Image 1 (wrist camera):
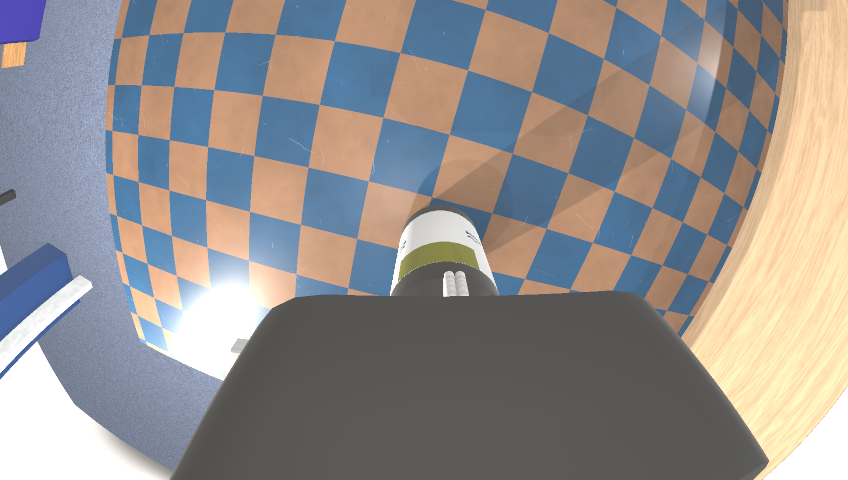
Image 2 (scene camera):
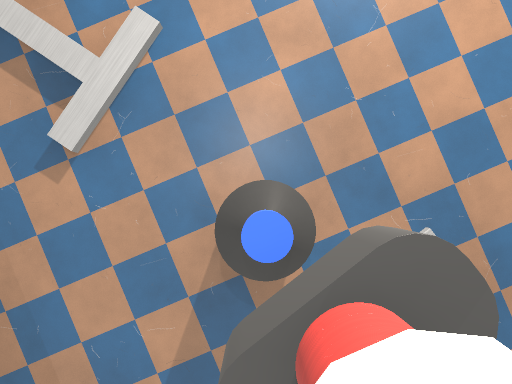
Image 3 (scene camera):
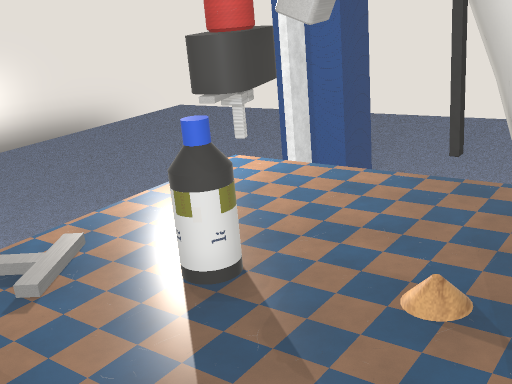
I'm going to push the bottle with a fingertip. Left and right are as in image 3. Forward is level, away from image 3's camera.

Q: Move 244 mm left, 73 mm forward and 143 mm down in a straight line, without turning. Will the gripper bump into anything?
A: Yes
